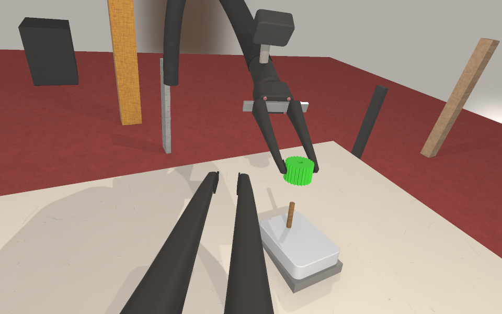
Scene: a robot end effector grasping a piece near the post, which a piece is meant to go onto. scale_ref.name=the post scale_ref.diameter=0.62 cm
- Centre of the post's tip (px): [292, 203]
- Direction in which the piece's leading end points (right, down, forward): [-0.07, 0.91, 0.41]
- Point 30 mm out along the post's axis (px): [295, 180]
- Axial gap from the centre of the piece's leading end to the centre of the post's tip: 34 mm
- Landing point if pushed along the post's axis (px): [293, 204]
